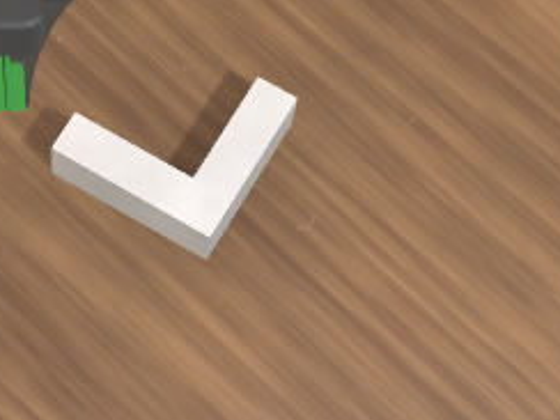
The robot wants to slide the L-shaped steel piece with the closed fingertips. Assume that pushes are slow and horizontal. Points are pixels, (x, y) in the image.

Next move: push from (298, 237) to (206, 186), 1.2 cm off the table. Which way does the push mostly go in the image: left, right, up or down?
left

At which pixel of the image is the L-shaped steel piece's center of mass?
(183, 171)

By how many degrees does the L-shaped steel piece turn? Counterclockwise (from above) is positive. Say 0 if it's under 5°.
0
